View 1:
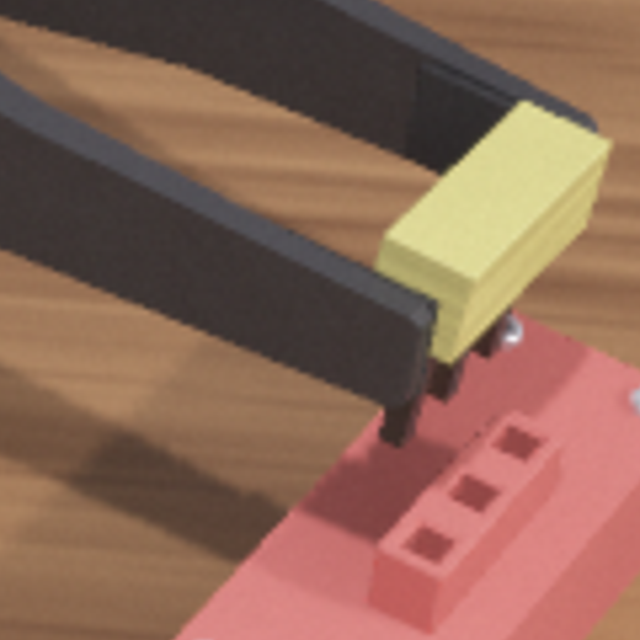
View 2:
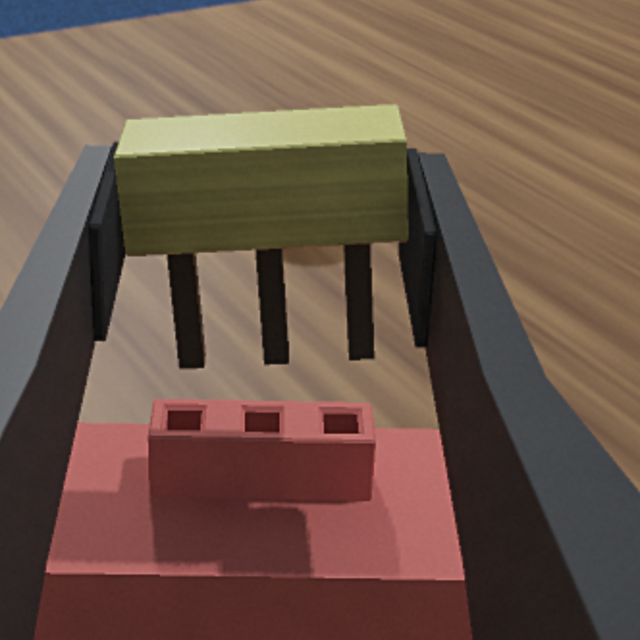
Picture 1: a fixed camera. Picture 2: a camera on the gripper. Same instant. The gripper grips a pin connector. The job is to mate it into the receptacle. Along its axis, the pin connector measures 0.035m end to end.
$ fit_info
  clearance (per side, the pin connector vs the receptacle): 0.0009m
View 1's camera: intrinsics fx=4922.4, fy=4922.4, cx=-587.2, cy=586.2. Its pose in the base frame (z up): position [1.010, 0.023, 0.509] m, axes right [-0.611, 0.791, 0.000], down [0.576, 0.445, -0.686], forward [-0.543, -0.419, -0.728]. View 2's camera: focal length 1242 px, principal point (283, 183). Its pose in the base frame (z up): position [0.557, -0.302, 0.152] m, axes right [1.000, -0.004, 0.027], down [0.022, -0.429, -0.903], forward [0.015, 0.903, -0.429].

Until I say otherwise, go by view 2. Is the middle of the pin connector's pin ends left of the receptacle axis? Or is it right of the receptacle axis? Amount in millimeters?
right, 1.9 mm

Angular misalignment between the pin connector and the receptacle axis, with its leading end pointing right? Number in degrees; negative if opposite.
5

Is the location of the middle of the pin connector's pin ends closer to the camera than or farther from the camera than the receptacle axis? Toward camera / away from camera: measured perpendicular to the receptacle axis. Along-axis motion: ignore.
closer

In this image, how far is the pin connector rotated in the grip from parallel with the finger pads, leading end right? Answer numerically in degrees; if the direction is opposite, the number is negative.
5

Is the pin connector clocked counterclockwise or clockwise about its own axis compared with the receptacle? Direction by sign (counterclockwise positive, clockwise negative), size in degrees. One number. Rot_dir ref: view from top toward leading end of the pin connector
0

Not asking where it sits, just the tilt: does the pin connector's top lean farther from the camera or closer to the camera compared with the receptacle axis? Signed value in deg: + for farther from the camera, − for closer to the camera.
2

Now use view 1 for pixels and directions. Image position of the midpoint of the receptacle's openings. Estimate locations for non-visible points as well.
(473, 489)

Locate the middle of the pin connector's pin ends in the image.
(439, 391)

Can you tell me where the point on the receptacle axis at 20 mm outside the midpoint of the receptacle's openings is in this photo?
(497, 382)

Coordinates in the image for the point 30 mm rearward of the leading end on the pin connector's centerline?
(491, 216)

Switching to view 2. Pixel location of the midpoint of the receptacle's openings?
(262, 418)

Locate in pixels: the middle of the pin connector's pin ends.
(276, 357)

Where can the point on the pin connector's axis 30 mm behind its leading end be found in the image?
(262, 163)

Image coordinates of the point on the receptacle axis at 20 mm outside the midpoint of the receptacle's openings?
(265, 305)

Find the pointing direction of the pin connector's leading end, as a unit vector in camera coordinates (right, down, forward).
[0.06, 0.91, 0.40]

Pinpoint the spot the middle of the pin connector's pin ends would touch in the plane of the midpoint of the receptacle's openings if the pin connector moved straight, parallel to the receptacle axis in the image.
(274, 446)

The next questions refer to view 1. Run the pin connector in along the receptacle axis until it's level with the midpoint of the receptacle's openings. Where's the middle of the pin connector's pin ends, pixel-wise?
(421, 474)

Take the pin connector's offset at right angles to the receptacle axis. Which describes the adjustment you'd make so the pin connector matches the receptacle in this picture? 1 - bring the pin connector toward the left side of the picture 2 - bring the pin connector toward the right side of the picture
2

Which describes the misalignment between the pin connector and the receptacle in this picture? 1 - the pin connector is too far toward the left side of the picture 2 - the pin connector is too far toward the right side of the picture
1

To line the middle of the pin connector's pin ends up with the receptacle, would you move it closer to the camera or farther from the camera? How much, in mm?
closer, 0.8 mm
